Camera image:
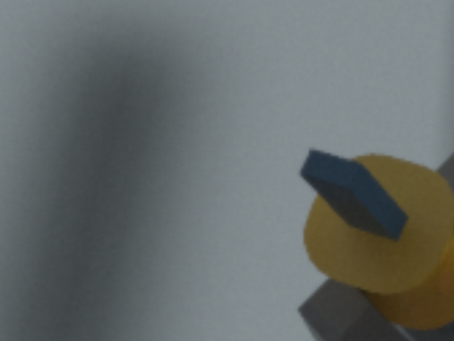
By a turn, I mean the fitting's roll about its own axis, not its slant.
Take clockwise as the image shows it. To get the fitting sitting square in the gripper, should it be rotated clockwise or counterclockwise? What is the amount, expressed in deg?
25° clockwise
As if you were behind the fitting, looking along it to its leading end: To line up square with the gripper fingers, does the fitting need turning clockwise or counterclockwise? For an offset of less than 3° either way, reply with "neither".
counterclockwise
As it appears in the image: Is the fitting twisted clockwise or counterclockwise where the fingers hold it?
counterclockwise
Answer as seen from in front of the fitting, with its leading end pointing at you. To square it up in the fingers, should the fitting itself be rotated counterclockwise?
no
